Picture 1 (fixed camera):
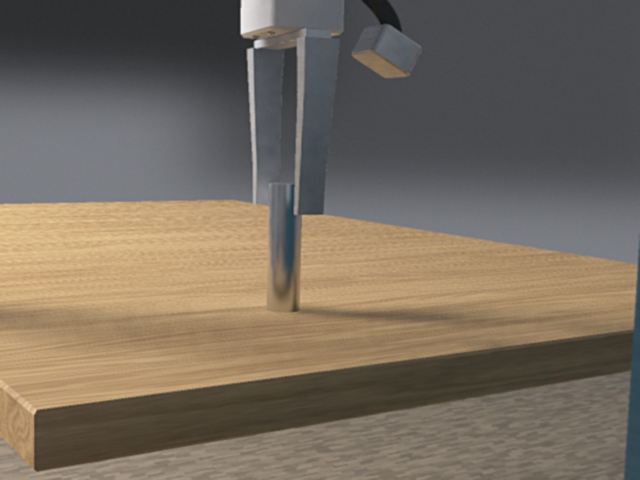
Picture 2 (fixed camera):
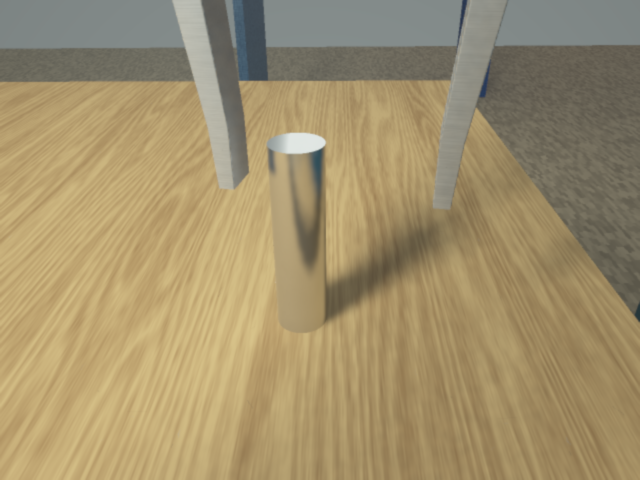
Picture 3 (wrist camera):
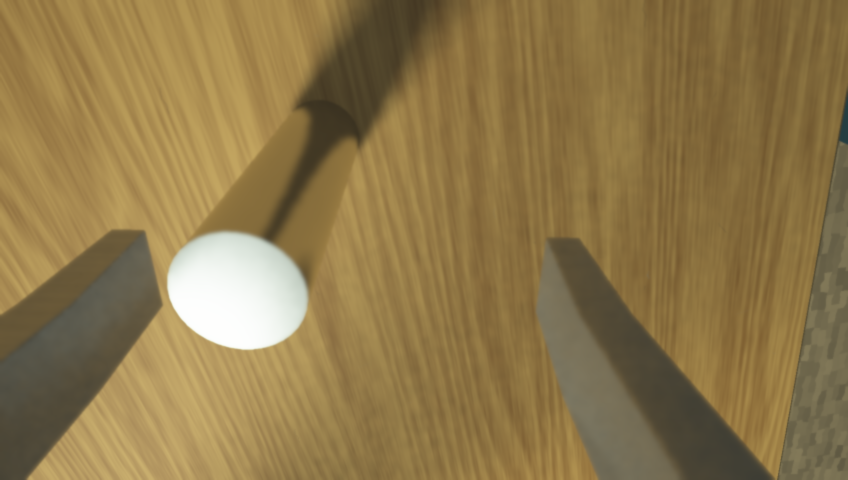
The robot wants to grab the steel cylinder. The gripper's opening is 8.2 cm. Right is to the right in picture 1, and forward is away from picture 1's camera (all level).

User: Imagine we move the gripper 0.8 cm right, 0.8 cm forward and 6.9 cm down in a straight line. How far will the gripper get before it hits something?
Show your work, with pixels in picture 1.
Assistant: Path of the gripper's tip: (286, 209) to (295, 302)
Height above the table: 7.6 cm to 0.7 cm
Nothing is in the way.
Answer: All the way
